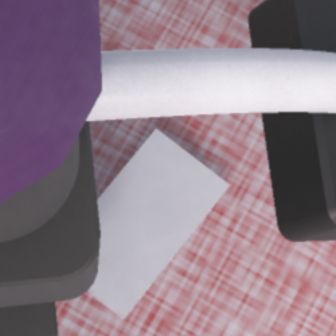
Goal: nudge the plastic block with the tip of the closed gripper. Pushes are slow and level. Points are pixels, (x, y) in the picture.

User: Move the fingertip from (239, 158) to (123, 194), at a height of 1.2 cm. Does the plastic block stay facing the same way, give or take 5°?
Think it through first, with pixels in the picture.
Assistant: In the picture, it goes mostly left.
The center of mass is at (139, 225).
The push's line passes above the center of mass.
Pushing left, above the center of mass, turns it counterclockwise.
Answer: No.
